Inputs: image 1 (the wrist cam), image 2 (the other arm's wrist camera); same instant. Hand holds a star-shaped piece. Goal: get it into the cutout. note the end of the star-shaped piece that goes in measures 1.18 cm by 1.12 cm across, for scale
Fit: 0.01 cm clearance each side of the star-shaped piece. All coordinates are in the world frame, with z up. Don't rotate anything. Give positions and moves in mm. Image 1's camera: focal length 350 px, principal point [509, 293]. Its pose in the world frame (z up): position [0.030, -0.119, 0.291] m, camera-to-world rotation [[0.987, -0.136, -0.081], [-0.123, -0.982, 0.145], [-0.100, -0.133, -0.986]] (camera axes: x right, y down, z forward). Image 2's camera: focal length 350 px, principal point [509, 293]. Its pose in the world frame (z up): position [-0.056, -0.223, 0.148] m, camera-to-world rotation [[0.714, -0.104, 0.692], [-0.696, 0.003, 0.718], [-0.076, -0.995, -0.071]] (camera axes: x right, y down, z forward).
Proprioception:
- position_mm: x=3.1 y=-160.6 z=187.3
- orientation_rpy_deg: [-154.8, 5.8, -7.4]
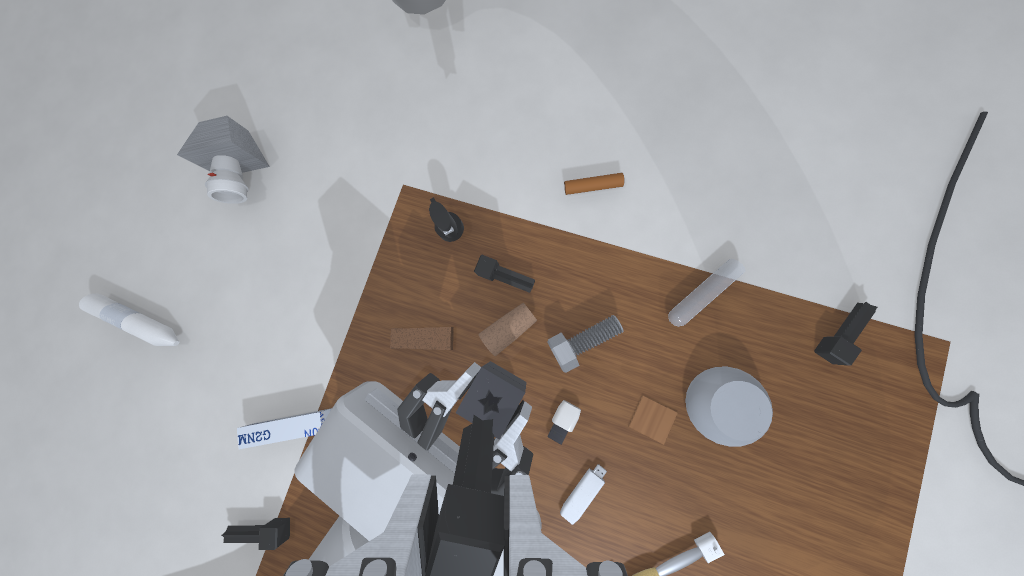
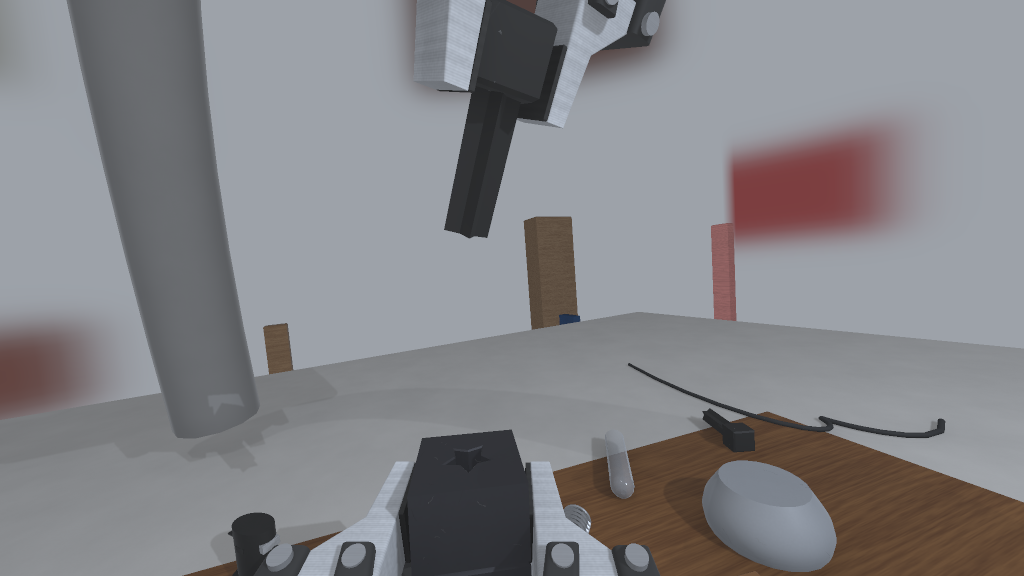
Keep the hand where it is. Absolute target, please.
x=3.1 y=-160.6 z=187.3
